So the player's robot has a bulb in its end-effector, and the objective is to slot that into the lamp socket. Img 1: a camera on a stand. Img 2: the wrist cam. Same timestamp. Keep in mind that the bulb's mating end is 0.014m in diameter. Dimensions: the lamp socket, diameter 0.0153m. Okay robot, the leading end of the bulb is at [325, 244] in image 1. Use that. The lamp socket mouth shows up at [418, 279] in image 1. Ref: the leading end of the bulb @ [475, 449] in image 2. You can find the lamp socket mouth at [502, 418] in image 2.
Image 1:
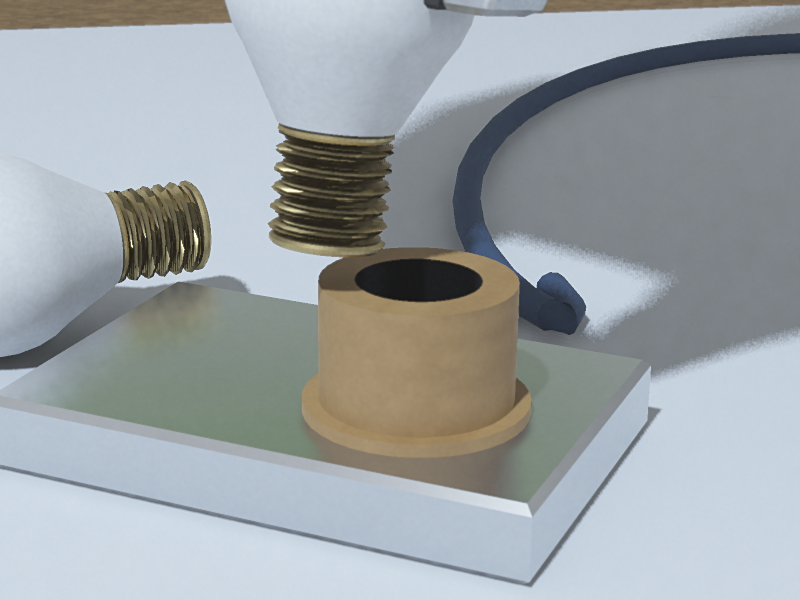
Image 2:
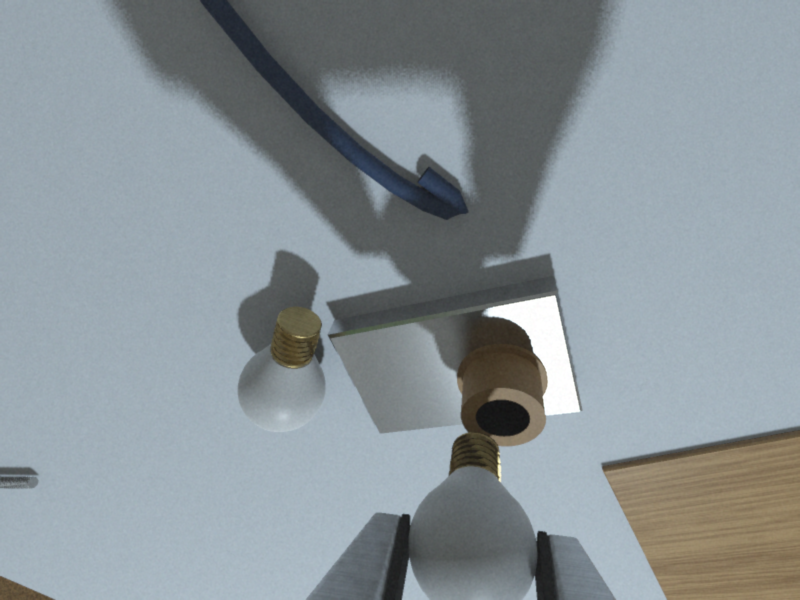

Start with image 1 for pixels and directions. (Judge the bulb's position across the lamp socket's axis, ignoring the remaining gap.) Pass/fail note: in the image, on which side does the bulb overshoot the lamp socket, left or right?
Left
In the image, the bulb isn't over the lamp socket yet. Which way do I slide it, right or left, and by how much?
Right, 11.0 mm
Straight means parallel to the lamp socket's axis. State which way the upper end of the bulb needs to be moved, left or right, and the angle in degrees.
Left, 5 degrees
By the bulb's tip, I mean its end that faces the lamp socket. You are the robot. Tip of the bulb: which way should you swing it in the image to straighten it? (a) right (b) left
a
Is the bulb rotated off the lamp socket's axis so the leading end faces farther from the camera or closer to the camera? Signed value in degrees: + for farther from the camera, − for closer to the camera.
-7
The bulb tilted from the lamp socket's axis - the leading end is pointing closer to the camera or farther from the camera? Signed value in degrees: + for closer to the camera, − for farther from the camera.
7
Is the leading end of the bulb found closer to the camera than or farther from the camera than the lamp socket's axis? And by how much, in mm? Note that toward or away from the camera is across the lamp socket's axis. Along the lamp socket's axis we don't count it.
closer, 1.8 mm
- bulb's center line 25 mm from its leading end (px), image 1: [346, 29]
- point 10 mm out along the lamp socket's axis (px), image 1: [420, 199]
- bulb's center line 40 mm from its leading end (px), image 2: [469, 581]
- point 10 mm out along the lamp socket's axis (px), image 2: [503, 446]
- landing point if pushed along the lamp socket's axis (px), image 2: [476, 436]
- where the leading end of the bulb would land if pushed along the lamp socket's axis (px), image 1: [325, 283]
